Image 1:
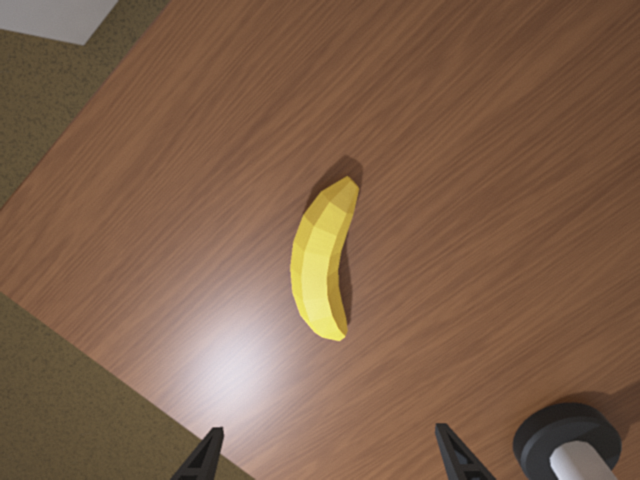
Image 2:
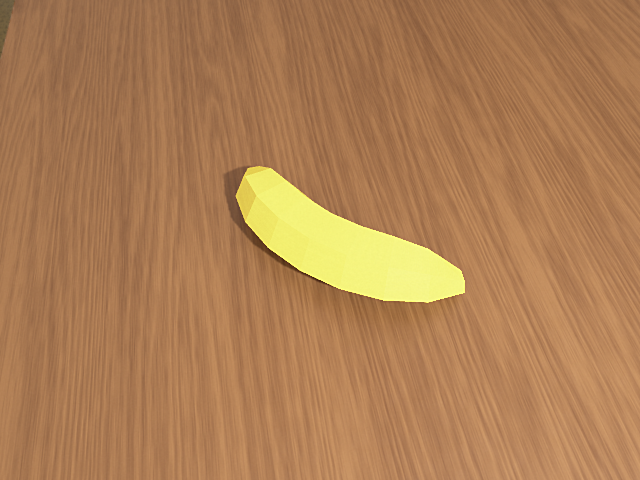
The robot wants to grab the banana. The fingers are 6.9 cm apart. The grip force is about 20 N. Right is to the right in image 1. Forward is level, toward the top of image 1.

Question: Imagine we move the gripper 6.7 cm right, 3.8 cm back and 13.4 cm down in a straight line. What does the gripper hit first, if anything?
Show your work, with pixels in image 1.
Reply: Path of the gripper's tip: (329, 429) to (423, 315)
Height above the table: 18.7 cm to 5.3 cm
Nothing is in the way.
Answer: Nothing
